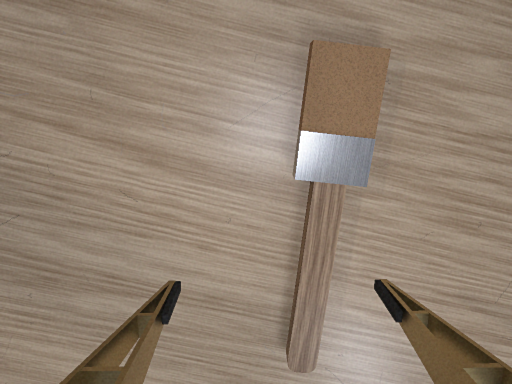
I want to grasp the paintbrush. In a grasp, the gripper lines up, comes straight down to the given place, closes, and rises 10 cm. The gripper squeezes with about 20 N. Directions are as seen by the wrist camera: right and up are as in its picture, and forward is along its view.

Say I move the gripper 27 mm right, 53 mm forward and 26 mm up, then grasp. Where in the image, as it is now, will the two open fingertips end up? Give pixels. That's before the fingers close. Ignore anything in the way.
[247, 215] and [392, 214]

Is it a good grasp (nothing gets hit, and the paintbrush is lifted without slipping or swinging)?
Yes

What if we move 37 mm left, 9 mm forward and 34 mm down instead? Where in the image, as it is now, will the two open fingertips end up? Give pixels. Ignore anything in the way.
[101, 357] and [285, 355]

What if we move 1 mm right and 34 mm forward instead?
[195, 268] and [354, 267]

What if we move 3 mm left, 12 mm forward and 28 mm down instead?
[179, 340] and [358, 338]

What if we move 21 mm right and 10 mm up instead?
[230, 261] and [423, 260]

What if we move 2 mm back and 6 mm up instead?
[180, 270] and [375, 269]

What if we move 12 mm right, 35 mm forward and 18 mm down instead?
[217, 302] and [375, 301]

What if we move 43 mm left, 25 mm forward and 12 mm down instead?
[104, 296] and [271, 295]
